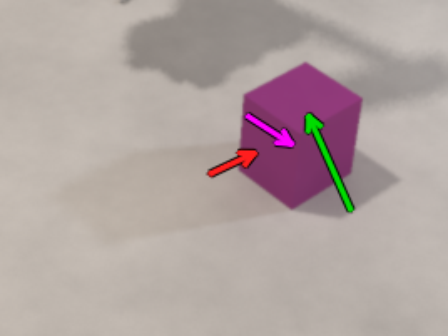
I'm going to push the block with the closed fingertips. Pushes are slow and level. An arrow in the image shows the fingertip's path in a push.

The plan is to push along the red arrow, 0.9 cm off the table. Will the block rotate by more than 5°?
Yes
